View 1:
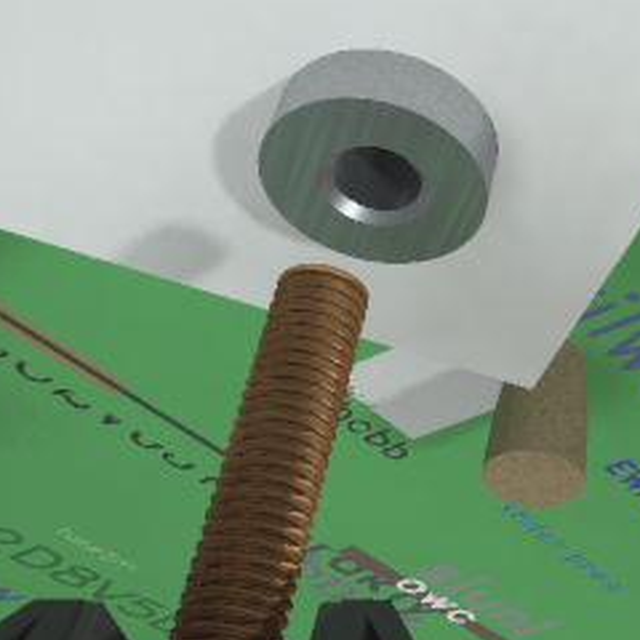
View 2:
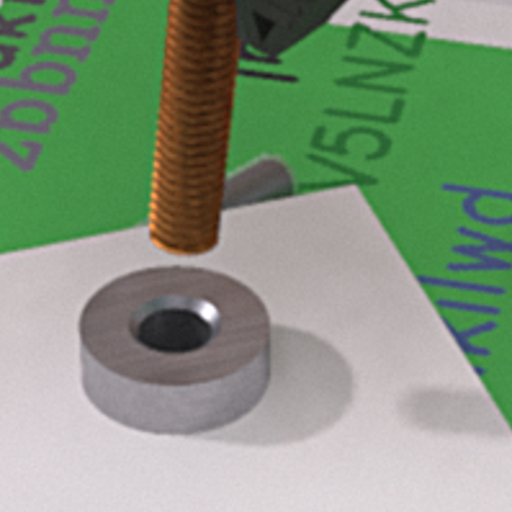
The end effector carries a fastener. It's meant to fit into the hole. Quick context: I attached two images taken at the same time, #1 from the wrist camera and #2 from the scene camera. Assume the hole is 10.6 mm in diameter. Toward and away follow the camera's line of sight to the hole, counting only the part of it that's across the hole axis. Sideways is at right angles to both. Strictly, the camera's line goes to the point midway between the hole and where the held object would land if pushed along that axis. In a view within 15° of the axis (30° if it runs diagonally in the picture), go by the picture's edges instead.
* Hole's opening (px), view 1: (374, 186)
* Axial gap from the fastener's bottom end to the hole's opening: 16.3 mm
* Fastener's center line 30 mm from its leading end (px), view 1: (252, 548)
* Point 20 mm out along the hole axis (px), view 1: (335, 313)
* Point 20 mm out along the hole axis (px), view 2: (173, 210)
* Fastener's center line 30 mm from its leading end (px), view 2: (202, 45)
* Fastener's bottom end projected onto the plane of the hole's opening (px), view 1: (357, 186)
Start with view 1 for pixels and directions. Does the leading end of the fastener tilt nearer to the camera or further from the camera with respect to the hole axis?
Nearer
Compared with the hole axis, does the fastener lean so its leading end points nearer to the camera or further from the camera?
Nearer
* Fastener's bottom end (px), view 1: (324, 287)
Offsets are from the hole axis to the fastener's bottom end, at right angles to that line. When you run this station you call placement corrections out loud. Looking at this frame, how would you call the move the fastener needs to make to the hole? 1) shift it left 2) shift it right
2
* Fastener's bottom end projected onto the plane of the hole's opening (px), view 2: (184, 330)
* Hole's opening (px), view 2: (174, 324)
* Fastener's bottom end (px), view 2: (183, 238)
